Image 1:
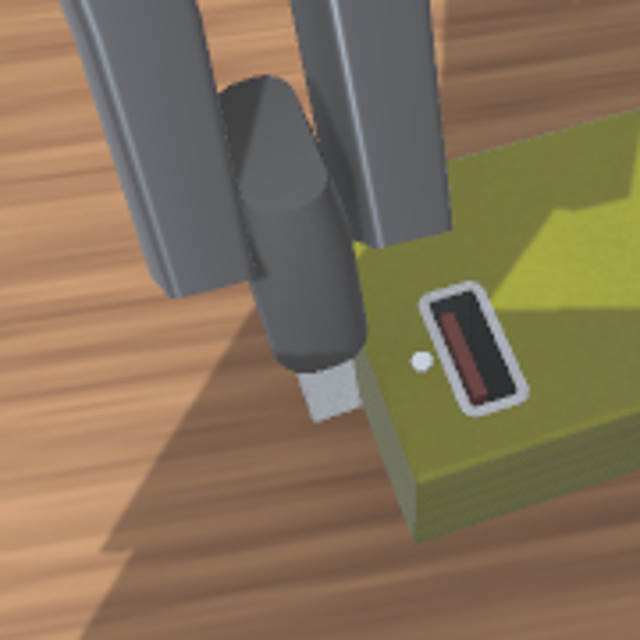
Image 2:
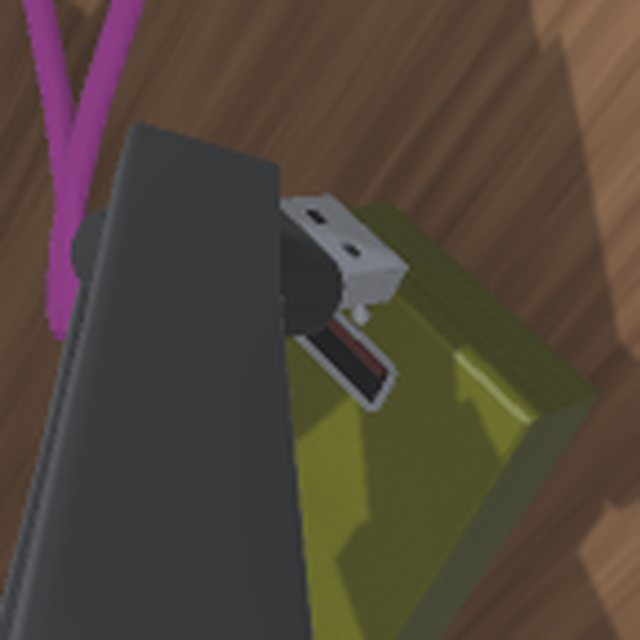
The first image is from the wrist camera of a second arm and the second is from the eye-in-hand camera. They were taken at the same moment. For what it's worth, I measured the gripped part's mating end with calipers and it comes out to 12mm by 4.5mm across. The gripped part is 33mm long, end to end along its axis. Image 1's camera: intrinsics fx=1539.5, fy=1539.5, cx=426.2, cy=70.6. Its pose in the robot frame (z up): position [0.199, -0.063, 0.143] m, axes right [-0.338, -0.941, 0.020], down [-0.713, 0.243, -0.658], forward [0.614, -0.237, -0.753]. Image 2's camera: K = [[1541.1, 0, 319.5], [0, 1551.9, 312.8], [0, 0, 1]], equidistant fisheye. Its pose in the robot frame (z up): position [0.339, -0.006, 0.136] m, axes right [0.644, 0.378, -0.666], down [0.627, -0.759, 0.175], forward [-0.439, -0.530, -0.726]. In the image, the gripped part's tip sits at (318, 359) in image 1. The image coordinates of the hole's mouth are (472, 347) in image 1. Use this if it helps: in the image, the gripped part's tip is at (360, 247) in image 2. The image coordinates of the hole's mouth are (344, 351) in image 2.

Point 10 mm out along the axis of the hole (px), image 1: (477, 290)
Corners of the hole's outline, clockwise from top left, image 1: (427, 302), (472, 289), (519, 393), (472, 408)
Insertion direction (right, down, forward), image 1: [-0.02, 0.66, 0.75]
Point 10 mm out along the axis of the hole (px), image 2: (280, 370)
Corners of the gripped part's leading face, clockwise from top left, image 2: (331, 193), (410, 266), (389, 302), (312, 229)
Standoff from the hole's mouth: 6.5 mm
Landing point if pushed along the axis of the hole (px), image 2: (400, 238)
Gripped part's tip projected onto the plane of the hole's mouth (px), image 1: (320, 395)

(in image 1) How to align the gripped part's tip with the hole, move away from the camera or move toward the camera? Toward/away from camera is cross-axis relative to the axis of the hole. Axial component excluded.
Away

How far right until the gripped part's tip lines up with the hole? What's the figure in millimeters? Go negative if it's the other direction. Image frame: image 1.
14.4

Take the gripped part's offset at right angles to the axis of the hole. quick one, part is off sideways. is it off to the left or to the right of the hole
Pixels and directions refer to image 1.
to the left

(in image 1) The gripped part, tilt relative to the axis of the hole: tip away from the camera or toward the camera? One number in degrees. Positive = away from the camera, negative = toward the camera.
2

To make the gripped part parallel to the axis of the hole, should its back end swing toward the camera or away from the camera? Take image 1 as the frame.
Away
